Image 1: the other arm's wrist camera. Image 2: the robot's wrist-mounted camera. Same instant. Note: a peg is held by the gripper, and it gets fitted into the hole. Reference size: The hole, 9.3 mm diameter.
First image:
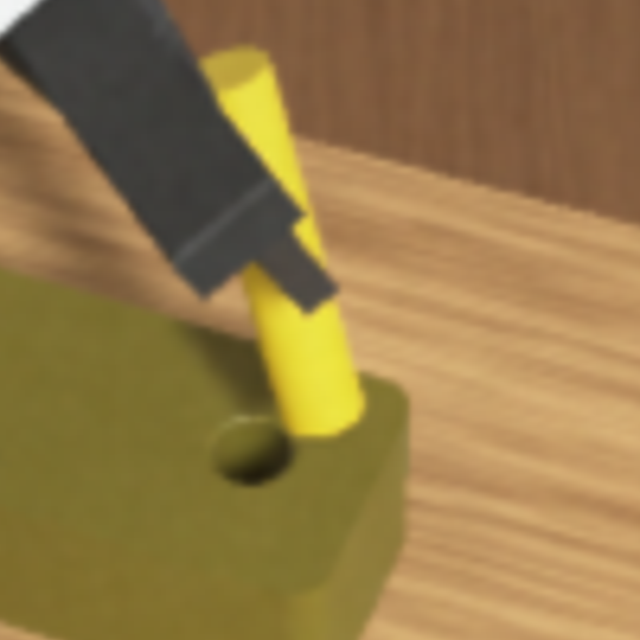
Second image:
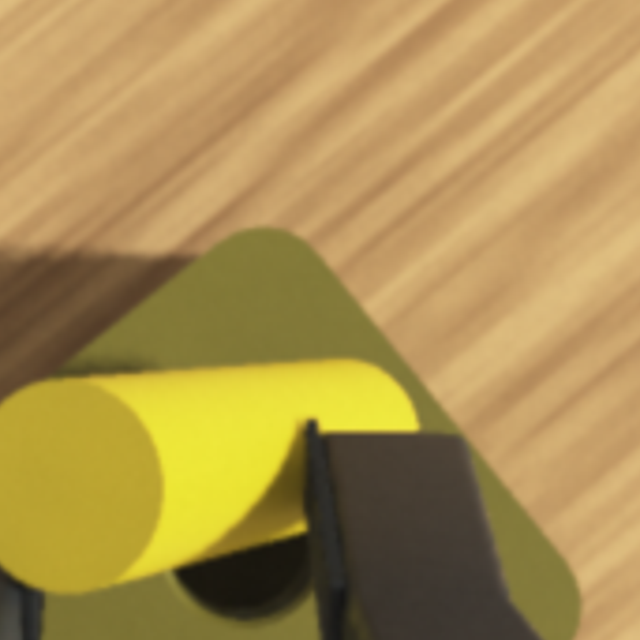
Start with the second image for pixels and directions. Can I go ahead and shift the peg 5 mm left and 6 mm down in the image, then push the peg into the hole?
Not yet. Swing the peg's tail end 21° right and 3° up in the image, pivoting on its leading end. Then make that move, and guide it straight in.
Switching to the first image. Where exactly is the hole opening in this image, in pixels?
x=252, y=450
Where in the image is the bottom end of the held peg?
x=323, y=411
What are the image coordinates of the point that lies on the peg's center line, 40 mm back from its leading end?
x=229, y=84
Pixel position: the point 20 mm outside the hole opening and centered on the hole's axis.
x=245, y=331
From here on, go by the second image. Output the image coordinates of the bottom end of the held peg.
x=341, y=437
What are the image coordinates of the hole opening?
x=243, y=543
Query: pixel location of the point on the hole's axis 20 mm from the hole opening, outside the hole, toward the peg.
x=257, y=556
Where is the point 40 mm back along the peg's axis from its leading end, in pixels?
x=77, y=483
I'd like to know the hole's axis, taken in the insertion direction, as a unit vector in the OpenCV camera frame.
[0.00, 0.12, 0.99]
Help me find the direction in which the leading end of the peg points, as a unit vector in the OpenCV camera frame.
[0.35, 0.06, 0.93]
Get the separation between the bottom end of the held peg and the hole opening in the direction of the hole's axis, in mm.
8 mm
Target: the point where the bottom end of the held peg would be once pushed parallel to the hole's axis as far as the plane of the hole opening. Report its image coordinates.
x=331, y=438
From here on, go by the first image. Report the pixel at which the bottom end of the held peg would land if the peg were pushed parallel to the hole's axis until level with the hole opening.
x=324, y=459
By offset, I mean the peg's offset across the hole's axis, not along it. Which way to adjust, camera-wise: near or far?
Far.
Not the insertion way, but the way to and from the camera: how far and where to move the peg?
2 mm farther from the camera
